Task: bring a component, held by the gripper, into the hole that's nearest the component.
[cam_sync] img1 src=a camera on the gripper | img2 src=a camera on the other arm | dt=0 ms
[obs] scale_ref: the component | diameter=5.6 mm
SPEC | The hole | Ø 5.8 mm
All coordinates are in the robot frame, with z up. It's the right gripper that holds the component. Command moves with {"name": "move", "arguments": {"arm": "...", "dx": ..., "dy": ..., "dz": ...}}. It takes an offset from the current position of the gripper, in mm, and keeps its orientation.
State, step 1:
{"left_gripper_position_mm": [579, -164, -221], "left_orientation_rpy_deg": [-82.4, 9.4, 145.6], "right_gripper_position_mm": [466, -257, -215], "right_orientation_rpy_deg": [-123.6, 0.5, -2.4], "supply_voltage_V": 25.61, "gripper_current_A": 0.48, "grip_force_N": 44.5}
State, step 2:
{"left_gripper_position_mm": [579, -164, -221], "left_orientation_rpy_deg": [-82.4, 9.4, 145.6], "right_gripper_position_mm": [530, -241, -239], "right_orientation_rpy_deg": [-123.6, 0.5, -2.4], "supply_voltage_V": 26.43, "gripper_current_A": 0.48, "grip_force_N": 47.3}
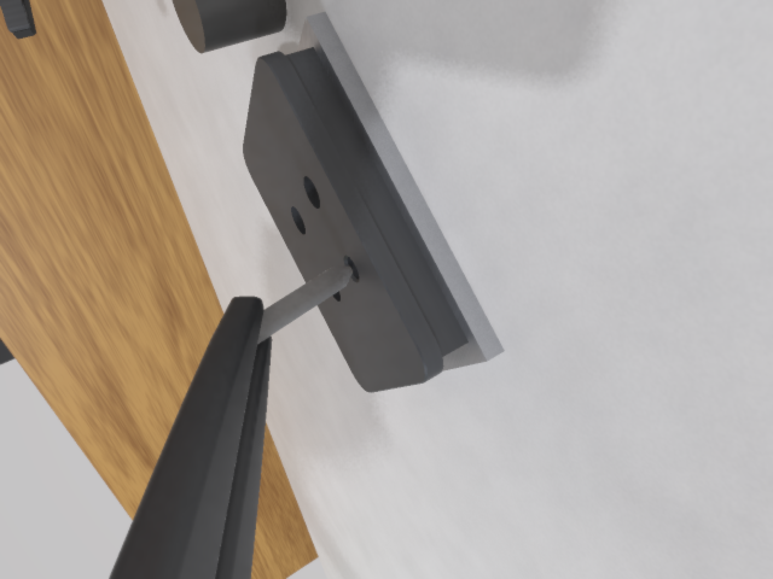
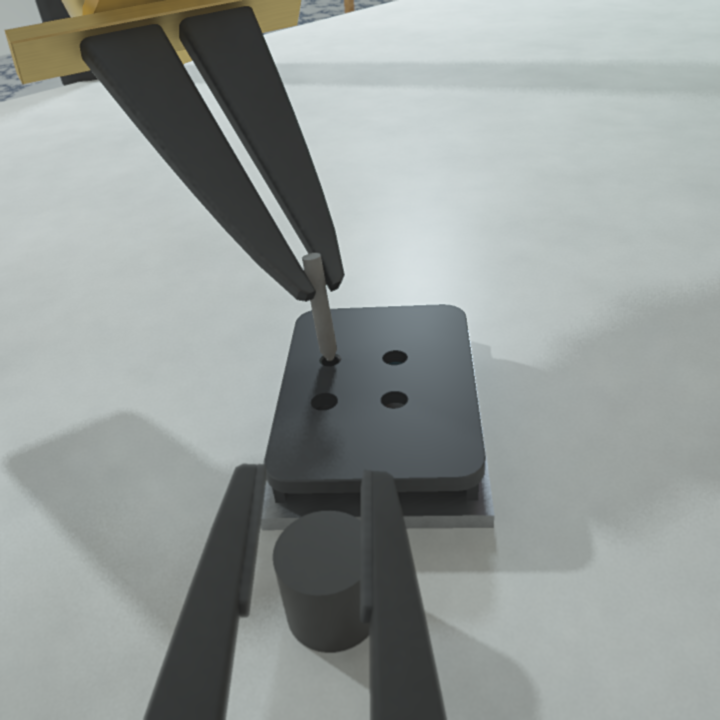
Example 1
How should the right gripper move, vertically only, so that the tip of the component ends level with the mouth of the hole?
{"name": "move", "arguments": {"arm": "right", "dx": 0, "dy": 0, "dz": 0}}
